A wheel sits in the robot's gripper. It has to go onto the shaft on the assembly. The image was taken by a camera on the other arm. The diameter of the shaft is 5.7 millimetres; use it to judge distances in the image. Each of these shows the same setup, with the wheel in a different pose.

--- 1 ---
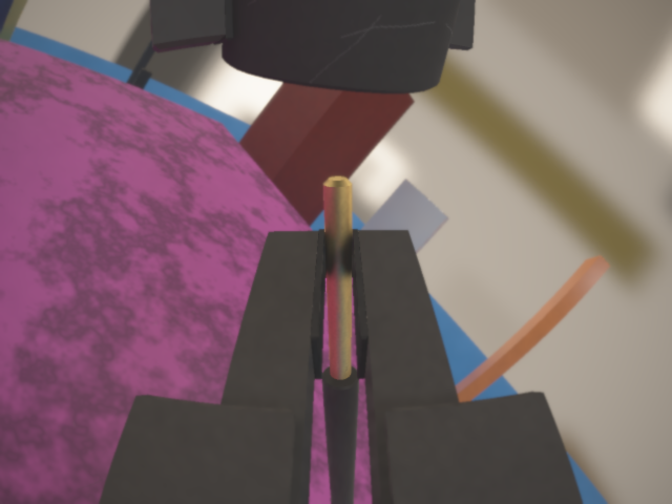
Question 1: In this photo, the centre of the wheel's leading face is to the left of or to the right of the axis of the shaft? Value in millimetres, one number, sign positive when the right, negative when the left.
-0.7

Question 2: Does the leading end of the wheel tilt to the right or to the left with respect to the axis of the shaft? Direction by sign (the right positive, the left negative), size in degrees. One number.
-8

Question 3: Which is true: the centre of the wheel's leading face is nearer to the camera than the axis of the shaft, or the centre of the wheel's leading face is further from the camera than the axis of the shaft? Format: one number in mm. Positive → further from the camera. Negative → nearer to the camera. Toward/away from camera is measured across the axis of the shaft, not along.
1.0

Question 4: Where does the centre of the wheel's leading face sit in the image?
[331, 60]

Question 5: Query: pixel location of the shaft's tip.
[337, 178]

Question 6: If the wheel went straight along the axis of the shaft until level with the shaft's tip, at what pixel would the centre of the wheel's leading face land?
[334, 177]

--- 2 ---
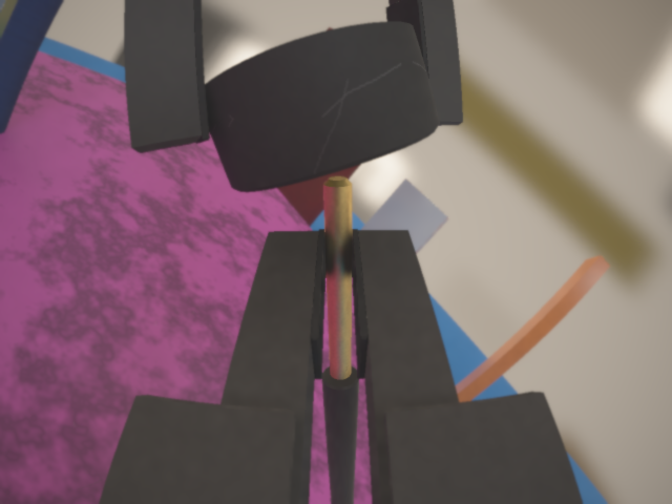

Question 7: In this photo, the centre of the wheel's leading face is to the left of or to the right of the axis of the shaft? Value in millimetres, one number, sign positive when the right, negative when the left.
-0.5

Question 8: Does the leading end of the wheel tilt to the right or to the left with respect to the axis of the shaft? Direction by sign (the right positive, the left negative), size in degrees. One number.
16

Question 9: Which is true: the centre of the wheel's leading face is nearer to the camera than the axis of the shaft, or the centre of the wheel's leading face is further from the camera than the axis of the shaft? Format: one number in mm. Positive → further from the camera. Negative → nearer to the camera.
-1.2

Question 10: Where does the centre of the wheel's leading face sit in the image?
[334, 151]

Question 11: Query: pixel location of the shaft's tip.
[337, 178]

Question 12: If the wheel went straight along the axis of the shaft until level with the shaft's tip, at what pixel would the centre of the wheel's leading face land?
[334, 179]

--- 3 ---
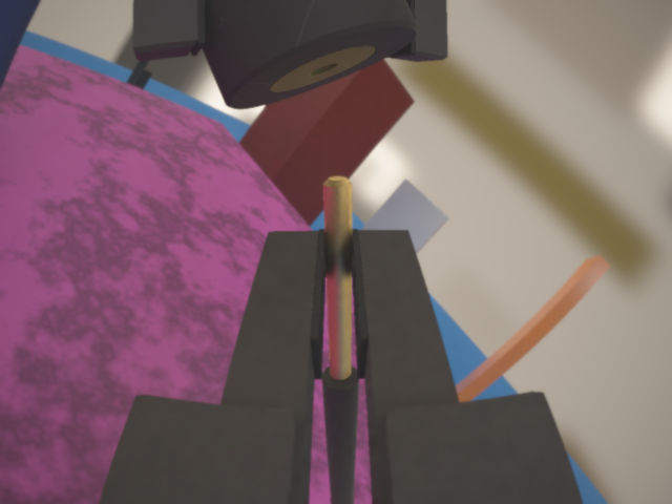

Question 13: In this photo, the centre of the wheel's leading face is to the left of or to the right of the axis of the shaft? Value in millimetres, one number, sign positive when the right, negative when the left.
-2.3

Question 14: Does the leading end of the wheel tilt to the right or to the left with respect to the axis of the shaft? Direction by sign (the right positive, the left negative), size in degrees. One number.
21

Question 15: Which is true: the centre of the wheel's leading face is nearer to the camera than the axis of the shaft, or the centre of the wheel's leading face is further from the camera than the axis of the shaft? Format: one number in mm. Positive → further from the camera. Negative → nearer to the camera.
4.2

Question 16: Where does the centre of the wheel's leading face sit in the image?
[323, 69]

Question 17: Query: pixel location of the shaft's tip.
[337, 178]

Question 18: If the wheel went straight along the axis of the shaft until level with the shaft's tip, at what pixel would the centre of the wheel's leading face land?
[325, 174]
